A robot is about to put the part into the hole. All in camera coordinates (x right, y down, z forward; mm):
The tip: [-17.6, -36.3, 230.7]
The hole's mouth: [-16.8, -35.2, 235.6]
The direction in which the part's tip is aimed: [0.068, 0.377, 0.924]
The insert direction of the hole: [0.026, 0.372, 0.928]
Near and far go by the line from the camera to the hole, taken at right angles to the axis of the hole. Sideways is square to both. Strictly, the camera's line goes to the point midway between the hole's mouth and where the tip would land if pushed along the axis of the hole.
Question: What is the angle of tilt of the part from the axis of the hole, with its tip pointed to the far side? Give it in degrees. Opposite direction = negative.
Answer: -1

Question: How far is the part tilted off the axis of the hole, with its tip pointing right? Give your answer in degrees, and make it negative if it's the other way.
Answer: +2

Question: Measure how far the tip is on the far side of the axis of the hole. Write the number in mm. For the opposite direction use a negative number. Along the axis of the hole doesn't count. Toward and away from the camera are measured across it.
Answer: -1

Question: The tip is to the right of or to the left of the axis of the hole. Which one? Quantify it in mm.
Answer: 1 mm left
